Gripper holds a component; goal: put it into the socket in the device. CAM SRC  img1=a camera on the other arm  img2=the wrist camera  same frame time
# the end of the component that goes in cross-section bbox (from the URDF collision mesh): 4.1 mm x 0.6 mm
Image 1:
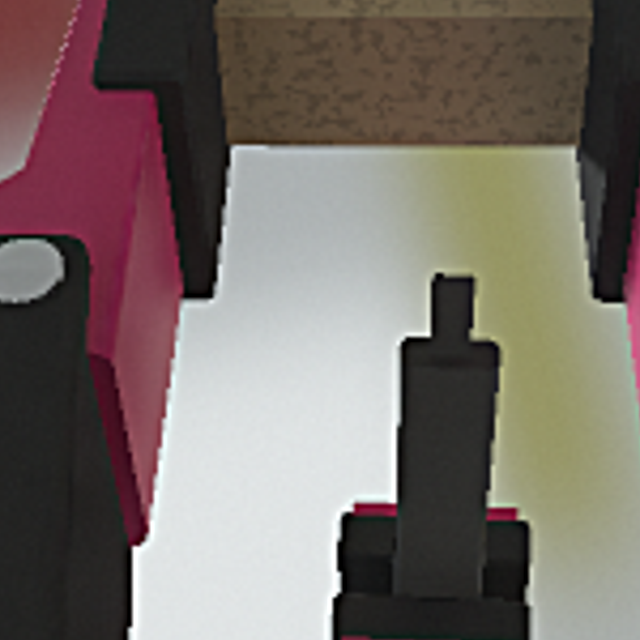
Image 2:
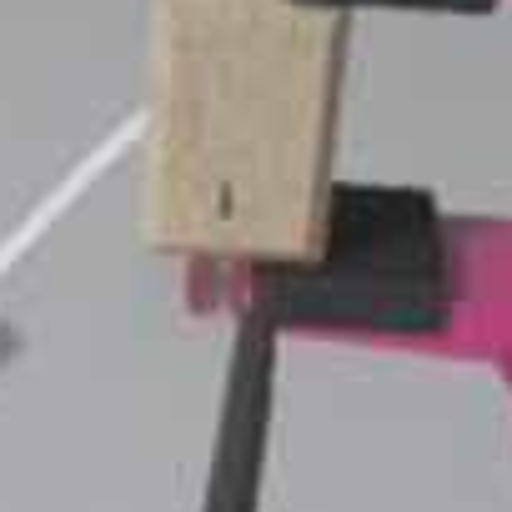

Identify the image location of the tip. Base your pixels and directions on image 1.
[453, 277]
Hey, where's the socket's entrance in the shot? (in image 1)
[481, 74]
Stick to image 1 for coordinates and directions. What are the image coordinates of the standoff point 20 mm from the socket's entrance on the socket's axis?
[474, 228]
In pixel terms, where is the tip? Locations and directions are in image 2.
[266, 294]
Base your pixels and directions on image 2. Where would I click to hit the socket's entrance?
[226, 202]
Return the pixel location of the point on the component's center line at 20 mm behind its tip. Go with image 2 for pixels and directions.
[248, 404]
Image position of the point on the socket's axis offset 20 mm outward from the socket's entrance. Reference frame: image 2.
[227, 296]
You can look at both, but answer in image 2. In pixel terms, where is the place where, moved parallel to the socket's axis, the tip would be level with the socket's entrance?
[262, 186]
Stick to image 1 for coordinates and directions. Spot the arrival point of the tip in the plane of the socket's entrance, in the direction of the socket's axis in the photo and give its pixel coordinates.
[459, 102]
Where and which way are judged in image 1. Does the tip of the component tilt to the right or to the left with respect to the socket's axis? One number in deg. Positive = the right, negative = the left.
0.6
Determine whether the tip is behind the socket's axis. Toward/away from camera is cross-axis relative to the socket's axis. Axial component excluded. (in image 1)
no
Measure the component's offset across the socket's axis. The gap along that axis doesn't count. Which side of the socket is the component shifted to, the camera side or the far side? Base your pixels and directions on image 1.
The camera side, 3.7 mm.
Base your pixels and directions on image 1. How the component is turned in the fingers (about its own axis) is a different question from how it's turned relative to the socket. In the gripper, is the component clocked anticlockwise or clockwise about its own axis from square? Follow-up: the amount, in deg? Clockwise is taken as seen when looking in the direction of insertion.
Can't tell exactly from this view: somewhere between 7.0° clockwise and 23.0° anticlockwise. A closer look or another angle would help.
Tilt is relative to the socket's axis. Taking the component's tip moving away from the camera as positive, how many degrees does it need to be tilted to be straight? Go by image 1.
5.5°
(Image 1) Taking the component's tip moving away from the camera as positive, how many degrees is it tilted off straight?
-5.5°
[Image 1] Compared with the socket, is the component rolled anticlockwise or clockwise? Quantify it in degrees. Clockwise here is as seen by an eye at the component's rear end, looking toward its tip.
Can't tell exactly from this view: probably between 18.0° clockwise and 12.0° anticlockwise. A closer look or another angle would help.
